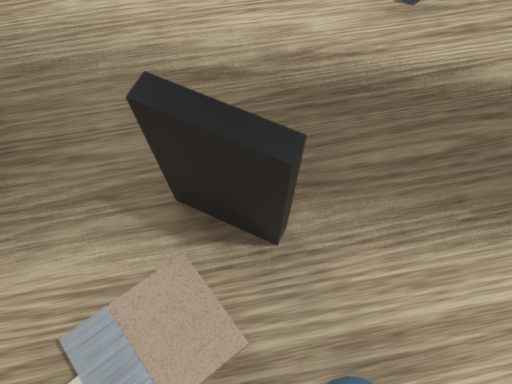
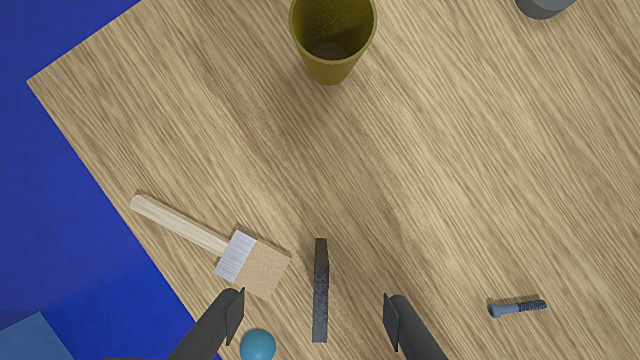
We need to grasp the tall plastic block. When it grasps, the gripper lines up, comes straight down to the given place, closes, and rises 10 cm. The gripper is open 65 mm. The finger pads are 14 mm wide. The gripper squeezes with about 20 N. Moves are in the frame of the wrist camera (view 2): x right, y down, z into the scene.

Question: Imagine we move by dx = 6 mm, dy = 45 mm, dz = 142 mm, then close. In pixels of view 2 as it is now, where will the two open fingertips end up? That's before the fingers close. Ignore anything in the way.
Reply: [289, 284] and [356, 287]

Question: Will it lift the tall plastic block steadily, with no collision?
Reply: Yes.

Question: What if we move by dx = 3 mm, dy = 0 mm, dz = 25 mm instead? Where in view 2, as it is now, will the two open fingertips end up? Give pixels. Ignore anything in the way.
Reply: [261, 282] and [377, 287]

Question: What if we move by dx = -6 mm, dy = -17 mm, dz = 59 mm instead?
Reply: [258, 238] and [354, 242]
